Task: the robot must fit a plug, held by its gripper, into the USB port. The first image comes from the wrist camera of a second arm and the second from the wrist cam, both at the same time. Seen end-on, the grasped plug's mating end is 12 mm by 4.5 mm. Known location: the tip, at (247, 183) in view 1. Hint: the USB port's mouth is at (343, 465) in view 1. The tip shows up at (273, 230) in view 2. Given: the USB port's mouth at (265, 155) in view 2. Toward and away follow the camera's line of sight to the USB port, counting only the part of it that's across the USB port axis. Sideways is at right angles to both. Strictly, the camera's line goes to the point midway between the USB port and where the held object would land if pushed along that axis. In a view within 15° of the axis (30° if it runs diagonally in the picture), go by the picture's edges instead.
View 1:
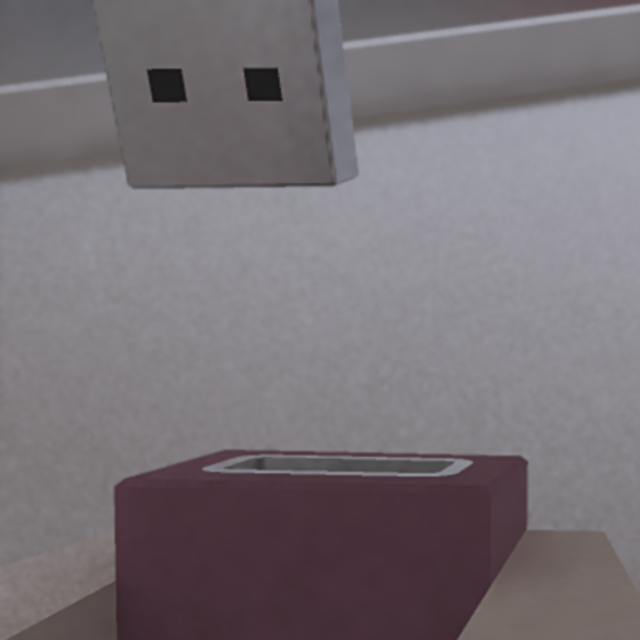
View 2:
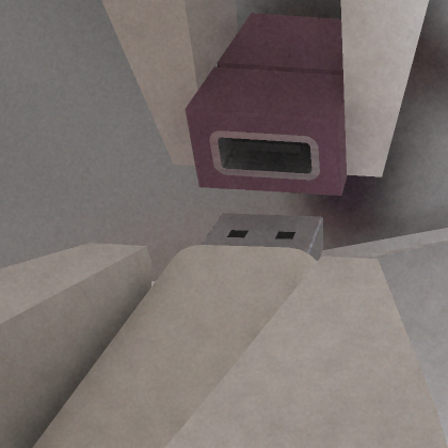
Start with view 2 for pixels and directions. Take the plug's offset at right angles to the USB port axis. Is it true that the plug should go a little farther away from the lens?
Yes
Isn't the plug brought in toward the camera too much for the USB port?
Yes
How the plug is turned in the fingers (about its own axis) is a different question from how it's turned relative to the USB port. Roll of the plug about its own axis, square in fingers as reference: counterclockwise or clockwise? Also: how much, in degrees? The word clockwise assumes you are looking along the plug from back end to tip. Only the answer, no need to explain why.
0°
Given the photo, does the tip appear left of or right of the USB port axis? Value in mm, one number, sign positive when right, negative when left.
+4.6
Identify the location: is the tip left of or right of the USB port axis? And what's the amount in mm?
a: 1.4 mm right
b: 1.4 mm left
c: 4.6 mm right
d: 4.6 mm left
c
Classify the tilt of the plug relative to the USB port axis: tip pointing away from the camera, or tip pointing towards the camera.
away
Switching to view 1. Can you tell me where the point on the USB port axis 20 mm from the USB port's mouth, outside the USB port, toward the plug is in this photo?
(343, 137)
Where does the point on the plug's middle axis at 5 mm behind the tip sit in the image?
(234, 96)
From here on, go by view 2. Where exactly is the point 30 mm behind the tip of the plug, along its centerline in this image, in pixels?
(194, 387)
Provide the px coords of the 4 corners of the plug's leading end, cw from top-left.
(221, 212), (323, 215), (323, 249), (223, 246)
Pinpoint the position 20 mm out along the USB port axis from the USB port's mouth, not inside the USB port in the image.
(222, 249)
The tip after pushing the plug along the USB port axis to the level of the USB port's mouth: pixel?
(303, 153)
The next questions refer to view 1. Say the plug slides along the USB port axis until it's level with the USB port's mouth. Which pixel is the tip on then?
(250, 465)
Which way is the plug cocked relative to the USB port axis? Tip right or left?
right
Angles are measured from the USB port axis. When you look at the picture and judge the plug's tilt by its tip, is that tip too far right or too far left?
The tip is too far right.
